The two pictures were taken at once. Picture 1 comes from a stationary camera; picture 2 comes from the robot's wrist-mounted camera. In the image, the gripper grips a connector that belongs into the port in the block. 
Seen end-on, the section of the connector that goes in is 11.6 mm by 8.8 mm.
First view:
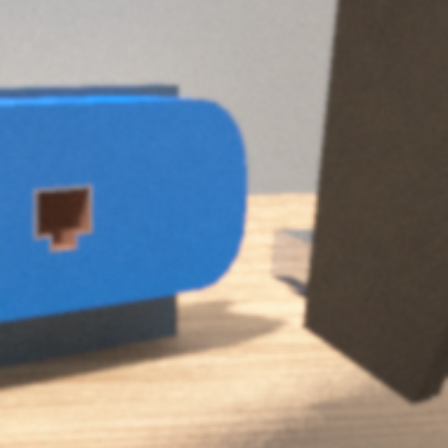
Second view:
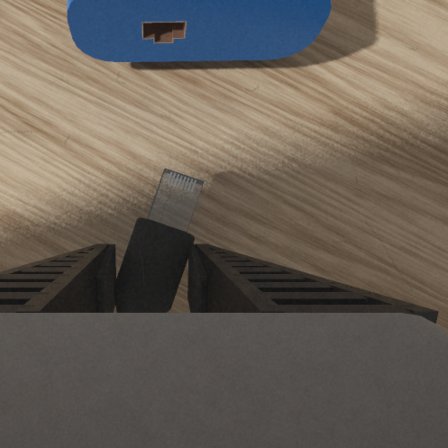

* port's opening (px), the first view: [63, 211]
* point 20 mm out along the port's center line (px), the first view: [159, 222]
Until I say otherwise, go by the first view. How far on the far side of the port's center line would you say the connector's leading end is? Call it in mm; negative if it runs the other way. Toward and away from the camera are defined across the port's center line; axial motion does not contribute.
5.2
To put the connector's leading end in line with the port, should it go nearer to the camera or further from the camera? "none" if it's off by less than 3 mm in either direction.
nearer
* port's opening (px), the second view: [163, 30]
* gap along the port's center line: 42.8 mm
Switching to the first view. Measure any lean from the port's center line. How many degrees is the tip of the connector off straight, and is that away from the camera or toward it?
19°, away from the camera
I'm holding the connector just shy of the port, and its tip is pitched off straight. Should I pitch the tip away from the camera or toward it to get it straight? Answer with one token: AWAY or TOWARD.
TOWARD
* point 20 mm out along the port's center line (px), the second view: [165, 96]
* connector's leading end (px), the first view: [306, 251]
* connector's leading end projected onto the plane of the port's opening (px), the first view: [85, 225]
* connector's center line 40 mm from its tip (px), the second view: [137, 310]
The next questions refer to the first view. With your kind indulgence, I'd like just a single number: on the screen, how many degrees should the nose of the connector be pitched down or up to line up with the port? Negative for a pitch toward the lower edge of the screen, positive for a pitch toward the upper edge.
-10°
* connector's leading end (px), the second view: [183, 176]
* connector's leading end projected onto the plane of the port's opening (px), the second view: [180, 35]
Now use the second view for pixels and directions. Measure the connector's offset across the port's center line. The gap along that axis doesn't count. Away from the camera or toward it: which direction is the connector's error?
Away from the camera.
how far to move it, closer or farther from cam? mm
closer, 2.7 mm
